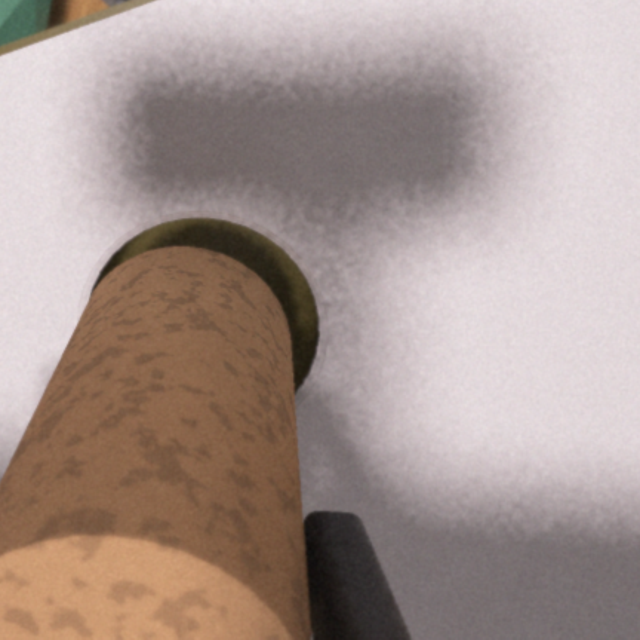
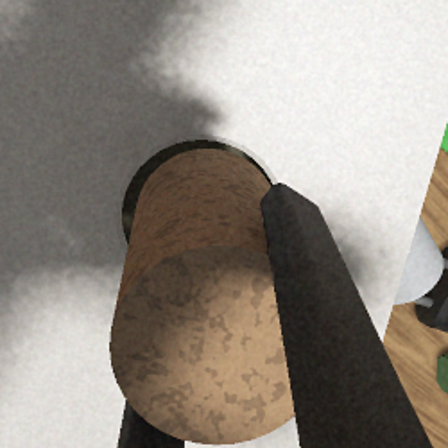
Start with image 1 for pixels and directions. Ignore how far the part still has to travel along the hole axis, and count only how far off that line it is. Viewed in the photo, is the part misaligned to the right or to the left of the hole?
Left
